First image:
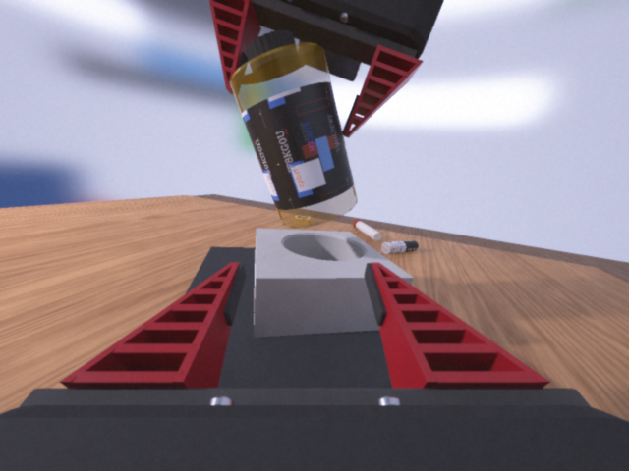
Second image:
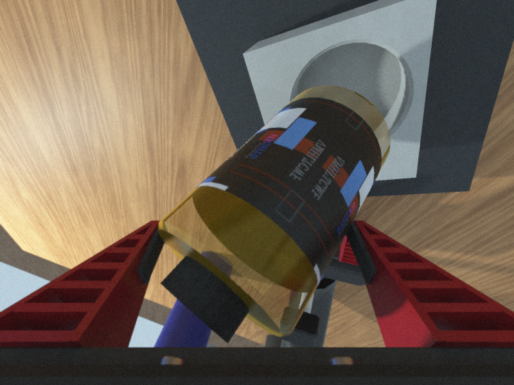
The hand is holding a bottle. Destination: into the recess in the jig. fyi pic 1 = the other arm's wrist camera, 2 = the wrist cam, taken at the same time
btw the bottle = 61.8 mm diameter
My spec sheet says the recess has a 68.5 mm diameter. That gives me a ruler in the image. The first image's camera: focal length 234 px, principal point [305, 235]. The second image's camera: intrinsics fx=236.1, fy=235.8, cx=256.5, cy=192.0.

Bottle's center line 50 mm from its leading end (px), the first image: [299, 146]
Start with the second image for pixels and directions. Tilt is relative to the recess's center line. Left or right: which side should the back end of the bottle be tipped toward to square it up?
Right
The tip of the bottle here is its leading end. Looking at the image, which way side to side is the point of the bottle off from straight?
Right
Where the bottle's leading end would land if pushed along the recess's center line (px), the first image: [315, 246]
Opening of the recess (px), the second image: [346, 106]
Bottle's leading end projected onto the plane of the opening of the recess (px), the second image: [333, 116]
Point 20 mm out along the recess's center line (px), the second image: [347, 119]
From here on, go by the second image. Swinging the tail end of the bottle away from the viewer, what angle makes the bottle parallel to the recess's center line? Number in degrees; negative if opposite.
-5
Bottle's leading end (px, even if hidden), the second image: [332, 137]
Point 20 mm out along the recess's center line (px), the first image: [326, 221]
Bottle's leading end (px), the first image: [319, 211]
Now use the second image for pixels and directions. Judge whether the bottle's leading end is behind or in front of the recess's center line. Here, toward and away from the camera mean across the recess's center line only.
Behind
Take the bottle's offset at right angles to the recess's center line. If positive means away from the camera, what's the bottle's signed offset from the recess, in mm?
+5.9 mm
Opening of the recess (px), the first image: [323, 244]
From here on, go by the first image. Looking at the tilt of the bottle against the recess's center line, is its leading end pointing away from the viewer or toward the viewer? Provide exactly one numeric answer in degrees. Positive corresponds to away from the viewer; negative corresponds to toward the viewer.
+9
